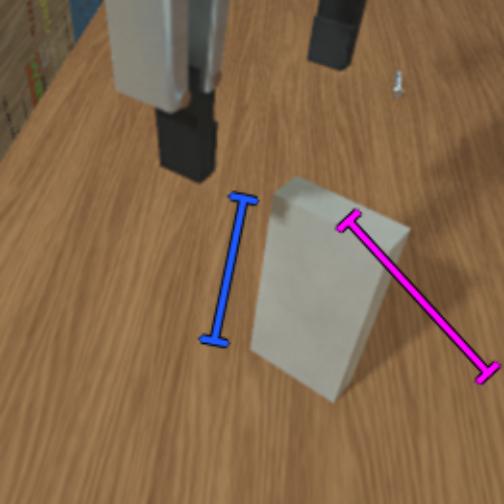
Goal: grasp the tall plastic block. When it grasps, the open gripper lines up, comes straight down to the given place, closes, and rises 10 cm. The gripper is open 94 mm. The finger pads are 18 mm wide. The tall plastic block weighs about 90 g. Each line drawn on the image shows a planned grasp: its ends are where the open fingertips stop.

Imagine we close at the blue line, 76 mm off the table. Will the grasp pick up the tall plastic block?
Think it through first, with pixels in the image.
Open fingertips: (214, 341) and (243, 198)
Way in: clear.
Between the pads: nothing. They close 6 mm to the side of it.
Answer: No
